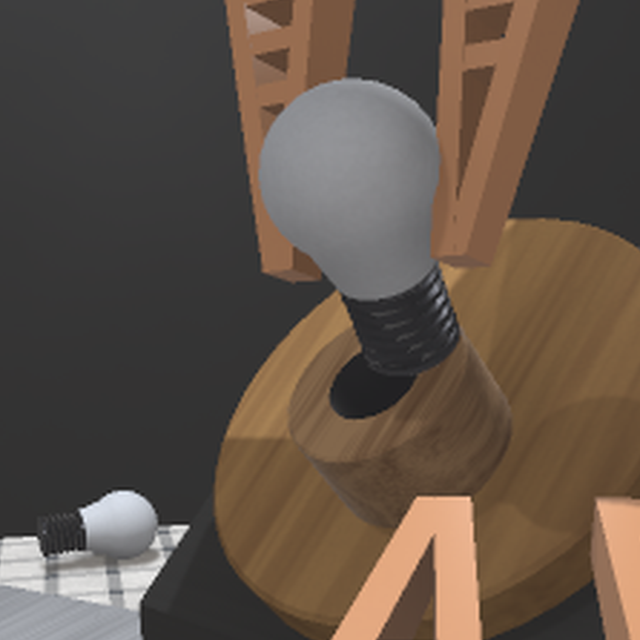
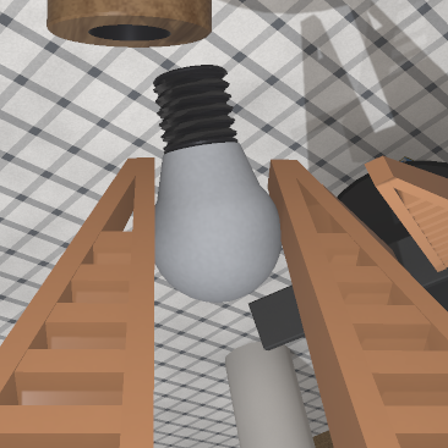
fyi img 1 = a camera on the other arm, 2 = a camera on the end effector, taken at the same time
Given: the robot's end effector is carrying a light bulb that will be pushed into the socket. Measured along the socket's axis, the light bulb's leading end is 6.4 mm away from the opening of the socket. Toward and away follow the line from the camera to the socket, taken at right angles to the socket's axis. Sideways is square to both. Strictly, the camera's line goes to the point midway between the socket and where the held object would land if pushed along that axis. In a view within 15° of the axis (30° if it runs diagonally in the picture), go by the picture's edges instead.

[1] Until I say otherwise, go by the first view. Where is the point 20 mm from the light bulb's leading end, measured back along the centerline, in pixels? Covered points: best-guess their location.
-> (365, 208)
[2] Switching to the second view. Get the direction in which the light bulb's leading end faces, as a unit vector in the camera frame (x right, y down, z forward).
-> [-0.15, -0.98, 0.16]
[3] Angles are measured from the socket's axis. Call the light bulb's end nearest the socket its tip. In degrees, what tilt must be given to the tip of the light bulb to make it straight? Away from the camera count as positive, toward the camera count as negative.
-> -7°
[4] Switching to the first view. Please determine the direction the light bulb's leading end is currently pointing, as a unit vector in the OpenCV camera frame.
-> [0.24, 0.69, 0.69]
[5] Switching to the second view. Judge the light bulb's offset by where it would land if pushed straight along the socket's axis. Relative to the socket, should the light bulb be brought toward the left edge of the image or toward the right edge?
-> It should be brought toward the left edge.
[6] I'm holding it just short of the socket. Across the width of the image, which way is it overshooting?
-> To the right.
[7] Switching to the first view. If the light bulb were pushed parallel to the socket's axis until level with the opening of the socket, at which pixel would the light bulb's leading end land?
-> (436, 379)
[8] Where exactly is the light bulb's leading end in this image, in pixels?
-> (412, 344)
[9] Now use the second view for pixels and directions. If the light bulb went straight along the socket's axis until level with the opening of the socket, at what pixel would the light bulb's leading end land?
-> (189, 34)
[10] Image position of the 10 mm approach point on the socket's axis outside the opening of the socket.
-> (128, 97)
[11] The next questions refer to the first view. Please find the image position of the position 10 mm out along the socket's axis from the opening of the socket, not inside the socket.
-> (336, 326)
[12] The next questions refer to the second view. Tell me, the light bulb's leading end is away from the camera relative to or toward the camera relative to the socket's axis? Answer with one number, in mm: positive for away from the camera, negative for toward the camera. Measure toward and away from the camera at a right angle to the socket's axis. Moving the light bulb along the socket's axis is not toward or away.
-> +0.3
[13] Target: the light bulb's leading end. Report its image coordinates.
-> (189, 75)
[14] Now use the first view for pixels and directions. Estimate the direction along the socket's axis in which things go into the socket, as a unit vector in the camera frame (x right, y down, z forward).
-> [0.42, 0.60, 0.68]
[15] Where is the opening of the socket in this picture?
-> (374, 379)
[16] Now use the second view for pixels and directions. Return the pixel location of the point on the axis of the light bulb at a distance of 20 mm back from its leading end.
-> (209, 202)
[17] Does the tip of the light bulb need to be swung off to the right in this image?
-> Yes.
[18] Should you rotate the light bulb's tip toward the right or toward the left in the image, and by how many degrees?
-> Toward the right, 9°
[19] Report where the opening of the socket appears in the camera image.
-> (129, 33)
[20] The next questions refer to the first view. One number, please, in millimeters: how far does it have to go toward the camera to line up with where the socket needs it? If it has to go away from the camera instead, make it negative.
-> -6.9 mm
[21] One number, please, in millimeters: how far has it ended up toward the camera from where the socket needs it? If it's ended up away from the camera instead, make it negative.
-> +6.9 mm
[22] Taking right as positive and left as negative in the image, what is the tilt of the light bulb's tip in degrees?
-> -11°
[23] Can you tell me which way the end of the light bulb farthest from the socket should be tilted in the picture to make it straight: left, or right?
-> Left
